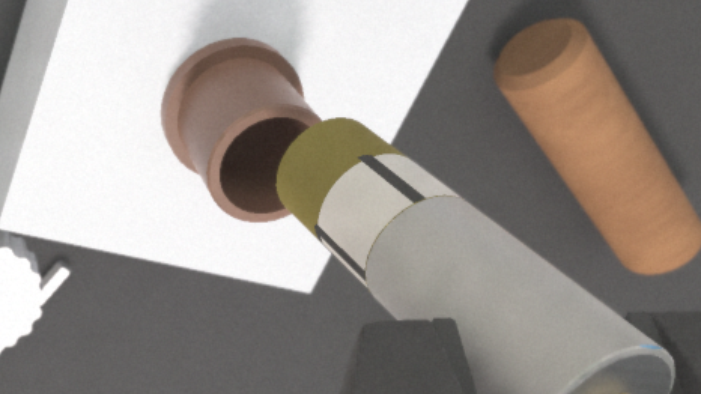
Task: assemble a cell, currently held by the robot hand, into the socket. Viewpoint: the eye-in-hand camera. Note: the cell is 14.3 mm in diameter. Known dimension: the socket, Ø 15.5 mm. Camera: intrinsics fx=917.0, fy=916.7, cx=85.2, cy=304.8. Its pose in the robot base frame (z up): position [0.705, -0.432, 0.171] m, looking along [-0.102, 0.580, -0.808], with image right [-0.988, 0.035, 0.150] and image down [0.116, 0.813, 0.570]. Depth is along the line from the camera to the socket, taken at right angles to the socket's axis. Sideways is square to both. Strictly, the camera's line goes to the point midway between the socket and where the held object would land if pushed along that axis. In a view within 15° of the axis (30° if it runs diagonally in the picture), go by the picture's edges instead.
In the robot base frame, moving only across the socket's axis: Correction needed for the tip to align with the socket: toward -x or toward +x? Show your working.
Move to the right ≈ -5.6 mm, along [-0.80, -0.60, 0.00]
Move further from the camera ≈ 3.2 mm, along [-0.60, 0.80, 0.00]
x: -5.6 × -0.8 + 3.2 × -0.6 = 2.6 mm
So: +x

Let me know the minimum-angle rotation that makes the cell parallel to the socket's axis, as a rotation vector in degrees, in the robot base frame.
[0, 8, 0]

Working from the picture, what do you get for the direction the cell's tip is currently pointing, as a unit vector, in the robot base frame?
[0.15, -0.01, -0.99]

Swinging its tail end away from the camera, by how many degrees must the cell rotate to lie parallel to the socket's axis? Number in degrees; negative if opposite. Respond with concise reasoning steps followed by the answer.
Tip at (324, 167)
30 mm back along its center line: (466, 291)
If it were straight, that would be at (428, 296)
The difference has a component of 19.1 px further from the camera
At about 6.86 px/mm, that's 19.1 / 6.86 = 2.8 mm
Its tail end leans asin(2.8 / 30) = 5° that way, so its tip points nearer to the camera
So: -5

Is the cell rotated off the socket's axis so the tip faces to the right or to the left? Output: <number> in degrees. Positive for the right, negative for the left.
-7

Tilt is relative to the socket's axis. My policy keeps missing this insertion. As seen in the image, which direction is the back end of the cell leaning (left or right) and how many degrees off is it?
Right, 7 degrees

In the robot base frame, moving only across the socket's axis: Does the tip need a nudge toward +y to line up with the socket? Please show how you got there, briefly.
Move to the right ≈ -5.6 mm, along [-0.80, -0.60, 0.00]
Move further from the camera ≈ 3.2 mm, along [-0.60, 0.80, 0.00]
y: -5.6 × -0.6 + 3.2 × 0.8 = 5.9 mm
So: Yes

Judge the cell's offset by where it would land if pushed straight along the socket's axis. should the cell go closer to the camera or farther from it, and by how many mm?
farther from the camera, 3.2 mm

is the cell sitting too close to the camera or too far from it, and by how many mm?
too close to the camera, 3.2 mm

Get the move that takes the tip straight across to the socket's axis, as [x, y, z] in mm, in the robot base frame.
[2.6, 5.9, 0.0]

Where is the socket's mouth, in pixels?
(271, 166)

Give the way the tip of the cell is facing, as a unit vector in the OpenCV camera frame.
[-0.29, -0.55, 0.78]

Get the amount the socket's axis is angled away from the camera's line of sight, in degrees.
33°

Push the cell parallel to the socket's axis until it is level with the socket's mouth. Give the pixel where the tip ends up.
(292, 127)
